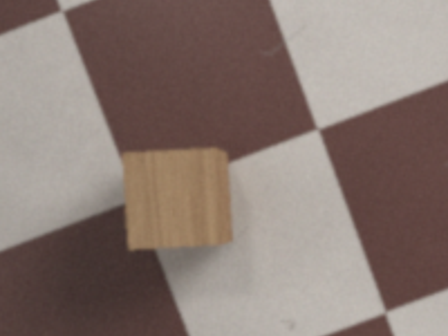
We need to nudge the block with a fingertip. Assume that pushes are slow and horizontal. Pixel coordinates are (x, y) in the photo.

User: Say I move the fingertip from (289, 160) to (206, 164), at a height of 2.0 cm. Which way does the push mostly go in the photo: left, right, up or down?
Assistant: left

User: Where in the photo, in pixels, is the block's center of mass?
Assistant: (180, 199)

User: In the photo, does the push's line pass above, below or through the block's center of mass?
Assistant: Above it

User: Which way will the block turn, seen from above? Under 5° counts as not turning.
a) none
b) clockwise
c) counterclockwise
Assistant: c
